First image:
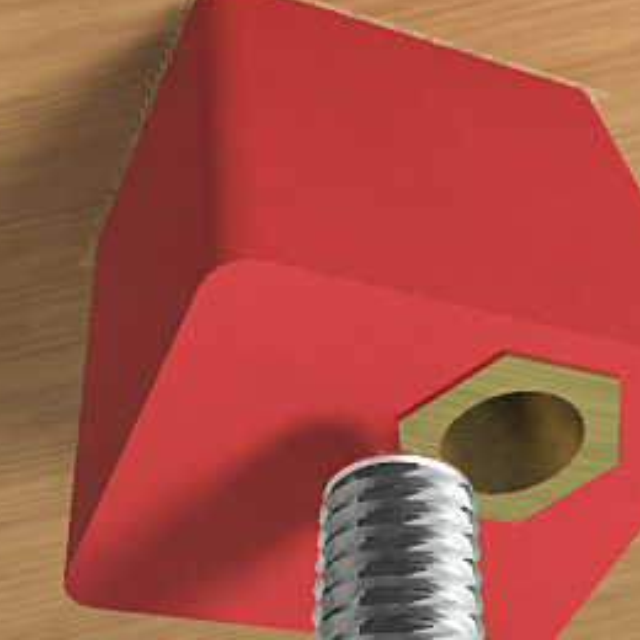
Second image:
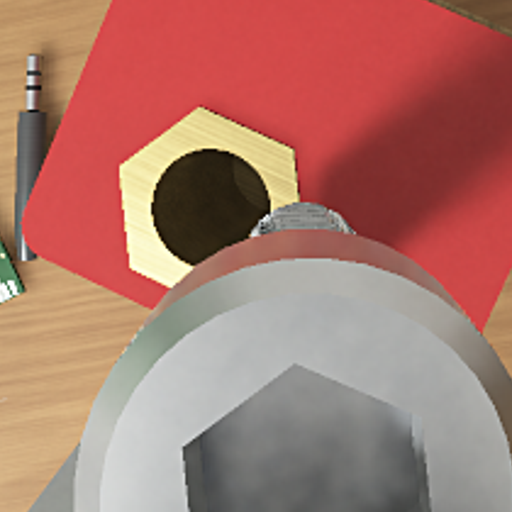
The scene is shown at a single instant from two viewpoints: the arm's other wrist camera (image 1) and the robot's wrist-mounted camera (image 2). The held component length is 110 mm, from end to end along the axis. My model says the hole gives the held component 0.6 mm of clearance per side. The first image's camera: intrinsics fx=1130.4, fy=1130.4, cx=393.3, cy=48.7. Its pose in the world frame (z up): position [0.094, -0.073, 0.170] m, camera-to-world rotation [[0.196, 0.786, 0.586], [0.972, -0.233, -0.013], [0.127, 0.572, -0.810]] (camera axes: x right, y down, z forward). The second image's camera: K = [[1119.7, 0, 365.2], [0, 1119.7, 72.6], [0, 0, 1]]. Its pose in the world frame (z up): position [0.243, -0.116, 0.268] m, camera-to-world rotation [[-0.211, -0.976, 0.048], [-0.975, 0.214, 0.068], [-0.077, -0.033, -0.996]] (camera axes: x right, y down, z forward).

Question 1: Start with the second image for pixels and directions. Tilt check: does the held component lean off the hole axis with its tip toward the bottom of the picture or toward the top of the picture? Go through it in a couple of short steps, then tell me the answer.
Tip at (303, 262)
50 mm back along its center line: (304, 322)
If it were straight, that would be at (234, 348)
The difference has a component of 26.5 px toward the top of the picture
At about 8.39 px/mm, that's 26.5 / 8.39 = 3.2 mm
Its back end leans asin(3.2 / 50) = 4° that way, so its tip points toward the bottom of the picture
Answer: down
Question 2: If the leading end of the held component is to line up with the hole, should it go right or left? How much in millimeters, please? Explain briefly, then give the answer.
Tip at (303, 262), hole at (210, 209)
Gap along the axis ≈ 10.7 mm
Pushed straight in, it lands at (313, 249)
Its miss has a component of 102.3 px right
Scale that way ≈ 5.7 px/mm
Offset = 102.3 / 5.7 = 17.9 mm
Answer: left, 17.9 mm
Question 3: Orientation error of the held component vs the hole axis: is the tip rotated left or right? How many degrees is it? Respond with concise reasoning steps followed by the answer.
Tip at (303, 262)
50 mm back along its center line: (304, 322)
If it were straight, that would be at (234, 348)
The difference has a component of 69.5 px right
At about 8.35 px/mm, that's 69.5 / 8.35 = 8.3 mm
Its back end leans asin(8.3 / 50) = 10° that way, so its tip points left
Answer: left, 10°
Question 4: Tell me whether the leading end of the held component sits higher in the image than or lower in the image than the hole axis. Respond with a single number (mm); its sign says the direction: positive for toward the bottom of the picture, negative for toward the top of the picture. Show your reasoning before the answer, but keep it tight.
Tip at (303, 262), hole at (210, 209)
Gap along the axis ≈ 10.7 mm
Pushed straight in, it lands at (313, 249)
Its miss has a component of 38.2 px toward the bottom of the picture
Scale that way ≈ 5.75 px/mm
Offset = 38.2 / 5.75 = 6.6 mm
Answer: 6.6
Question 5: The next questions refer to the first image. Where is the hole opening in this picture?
(511, 444)
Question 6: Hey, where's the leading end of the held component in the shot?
(398, 494)
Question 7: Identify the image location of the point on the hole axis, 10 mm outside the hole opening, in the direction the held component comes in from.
(530, 504)
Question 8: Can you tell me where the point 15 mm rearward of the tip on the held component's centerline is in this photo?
(398, 609)
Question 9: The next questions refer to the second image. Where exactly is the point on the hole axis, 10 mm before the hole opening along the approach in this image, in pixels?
(196, 219)
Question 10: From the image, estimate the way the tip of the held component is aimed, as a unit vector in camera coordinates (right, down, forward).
[-0.06, 0.03, 1.00]
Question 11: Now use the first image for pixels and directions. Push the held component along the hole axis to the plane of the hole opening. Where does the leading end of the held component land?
(386, 427)
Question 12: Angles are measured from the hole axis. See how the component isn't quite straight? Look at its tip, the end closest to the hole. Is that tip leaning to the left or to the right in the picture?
Right
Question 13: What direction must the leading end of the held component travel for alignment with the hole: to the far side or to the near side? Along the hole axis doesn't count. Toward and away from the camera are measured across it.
far side
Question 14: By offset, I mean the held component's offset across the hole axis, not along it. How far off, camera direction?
10.1 mm too close to the camera.
